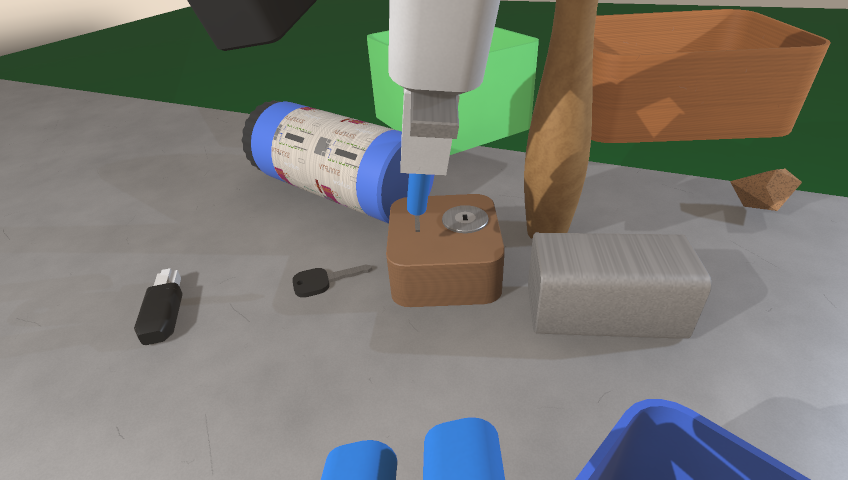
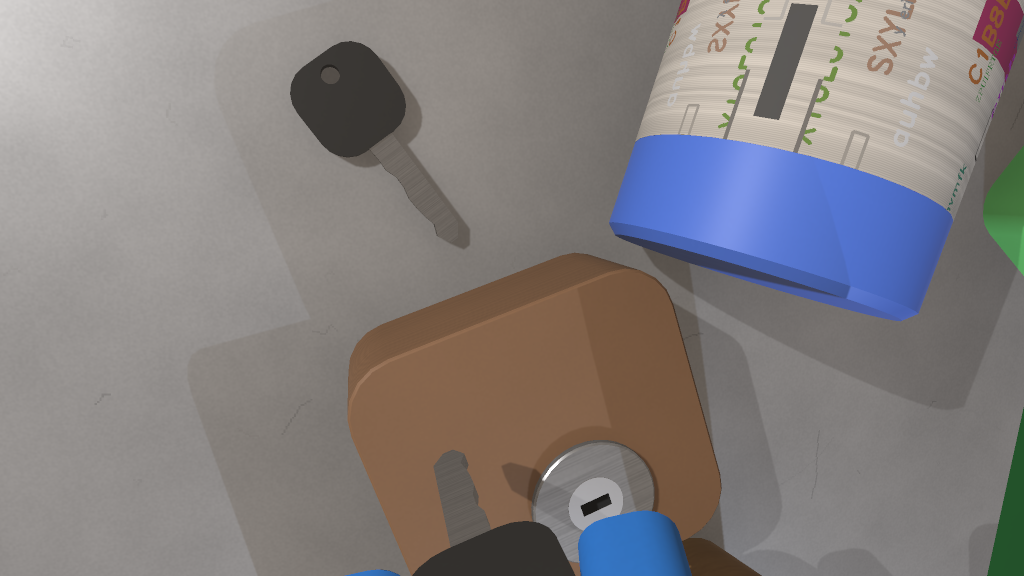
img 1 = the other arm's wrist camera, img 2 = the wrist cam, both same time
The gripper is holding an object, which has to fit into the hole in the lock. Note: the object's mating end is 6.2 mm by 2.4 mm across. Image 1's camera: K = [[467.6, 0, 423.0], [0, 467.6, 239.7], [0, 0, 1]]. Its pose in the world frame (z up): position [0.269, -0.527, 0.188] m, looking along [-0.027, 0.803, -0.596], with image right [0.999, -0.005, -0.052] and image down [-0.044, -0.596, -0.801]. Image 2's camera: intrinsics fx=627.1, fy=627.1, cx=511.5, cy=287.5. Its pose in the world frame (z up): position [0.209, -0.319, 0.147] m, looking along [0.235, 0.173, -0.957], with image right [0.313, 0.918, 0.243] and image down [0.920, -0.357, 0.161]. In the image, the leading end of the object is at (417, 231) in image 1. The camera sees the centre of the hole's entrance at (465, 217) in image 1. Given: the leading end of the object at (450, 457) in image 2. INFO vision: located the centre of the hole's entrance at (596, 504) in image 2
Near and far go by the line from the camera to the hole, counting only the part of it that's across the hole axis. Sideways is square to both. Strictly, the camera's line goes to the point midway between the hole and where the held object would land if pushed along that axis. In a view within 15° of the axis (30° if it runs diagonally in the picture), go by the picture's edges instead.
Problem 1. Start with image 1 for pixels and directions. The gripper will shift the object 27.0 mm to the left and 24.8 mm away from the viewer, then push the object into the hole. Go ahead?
Not yet. That move goes the wrong way. Shift the object 27.0 mm to the right and 24.8 mm away from the viewer. Then slide it straight in.
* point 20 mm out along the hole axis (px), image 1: (465, 188)
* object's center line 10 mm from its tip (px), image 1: (417, 215)
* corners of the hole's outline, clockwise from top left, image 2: (580, 505), (608, 492), (611, 503), (583, 516)
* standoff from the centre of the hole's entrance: 8.9 mm
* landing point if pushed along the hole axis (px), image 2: (443, 437)
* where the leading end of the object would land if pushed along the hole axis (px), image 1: (418, 244)
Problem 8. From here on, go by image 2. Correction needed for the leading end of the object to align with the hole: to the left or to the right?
right
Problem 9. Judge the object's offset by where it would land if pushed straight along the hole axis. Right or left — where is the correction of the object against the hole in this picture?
Right
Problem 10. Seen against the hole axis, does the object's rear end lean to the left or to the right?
left
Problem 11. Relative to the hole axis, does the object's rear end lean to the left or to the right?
left
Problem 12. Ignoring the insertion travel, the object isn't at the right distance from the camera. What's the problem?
It's too close to the camera.
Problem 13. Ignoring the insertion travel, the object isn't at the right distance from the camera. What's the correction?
Move it farther from the camera.
